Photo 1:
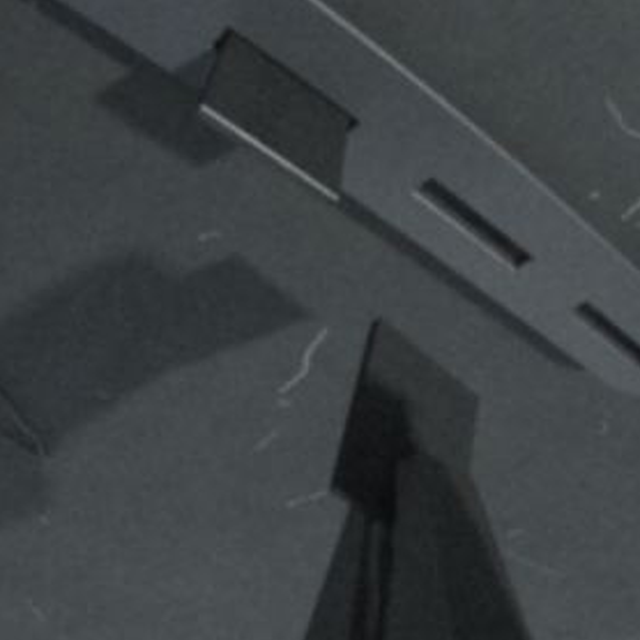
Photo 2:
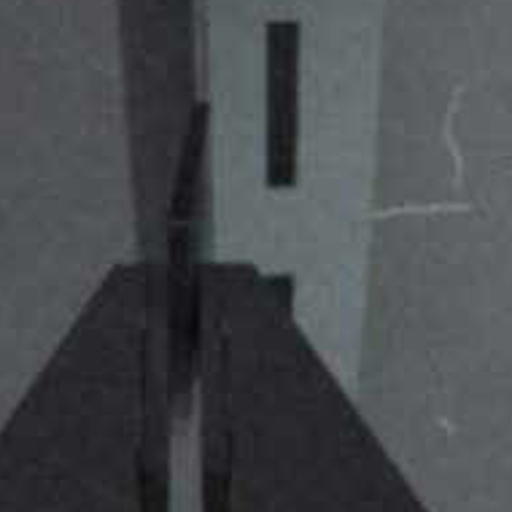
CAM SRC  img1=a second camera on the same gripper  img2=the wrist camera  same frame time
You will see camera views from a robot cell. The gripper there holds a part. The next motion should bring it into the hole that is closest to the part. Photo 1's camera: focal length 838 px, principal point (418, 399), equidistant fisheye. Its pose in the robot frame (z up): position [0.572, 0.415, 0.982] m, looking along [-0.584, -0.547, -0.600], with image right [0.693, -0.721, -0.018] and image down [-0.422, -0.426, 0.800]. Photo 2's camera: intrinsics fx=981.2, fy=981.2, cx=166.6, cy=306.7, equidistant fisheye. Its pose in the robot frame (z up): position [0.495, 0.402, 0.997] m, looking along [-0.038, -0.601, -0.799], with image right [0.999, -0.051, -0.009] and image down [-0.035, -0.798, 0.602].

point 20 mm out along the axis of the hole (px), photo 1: (479, 309)
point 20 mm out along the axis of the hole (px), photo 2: (296, 177)
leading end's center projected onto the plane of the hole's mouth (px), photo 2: (198, 111)
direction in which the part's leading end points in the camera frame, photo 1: [0.15, -0.78, 0.60]

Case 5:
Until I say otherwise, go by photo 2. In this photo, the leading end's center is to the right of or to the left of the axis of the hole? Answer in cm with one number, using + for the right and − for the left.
-1.18

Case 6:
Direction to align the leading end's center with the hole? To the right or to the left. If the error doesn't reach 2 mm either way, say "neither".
right
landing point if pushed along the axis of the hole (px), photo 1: (429, 260)
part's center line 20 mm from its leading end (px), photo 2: (189, 275)

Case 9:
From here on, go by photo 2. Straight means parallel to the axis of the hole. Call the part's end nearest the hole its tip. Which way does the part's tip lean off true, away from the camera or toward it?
Away

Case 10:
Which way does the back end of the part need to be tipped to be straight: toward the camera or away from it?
The back end needs to be tipped away from the camera.
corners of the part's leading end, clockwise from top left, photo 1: (371, 321), (380, 316), (479, 396), (470, 400)
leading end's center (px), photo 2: (201, 195)
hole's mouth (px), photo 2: (281, 108)
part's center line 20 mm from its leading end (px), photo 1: (408, 460)
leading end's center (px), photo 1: (427, 360)

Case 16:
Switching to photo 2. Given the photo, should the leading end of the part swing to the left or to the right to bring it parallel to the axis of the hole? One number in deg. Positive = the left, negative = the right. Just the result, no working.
4.1

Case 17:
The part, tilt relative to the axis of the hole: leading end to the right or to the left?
right
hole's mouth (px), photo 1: (475, 226)

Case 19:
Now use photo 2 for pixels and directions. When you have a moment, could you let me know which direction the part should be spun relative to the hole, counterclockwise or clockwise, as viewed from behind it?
Counterclockwise

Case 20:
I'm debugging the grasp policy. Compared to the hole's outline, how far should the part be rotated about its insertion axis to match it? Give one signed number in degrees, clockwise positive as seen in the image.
-2.0°
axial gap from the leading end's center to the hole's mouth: 2.36 cm

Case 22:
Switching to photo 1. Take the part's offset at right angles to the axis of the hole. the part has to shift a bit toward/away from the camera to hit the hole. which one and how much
toward, 8.3 mm
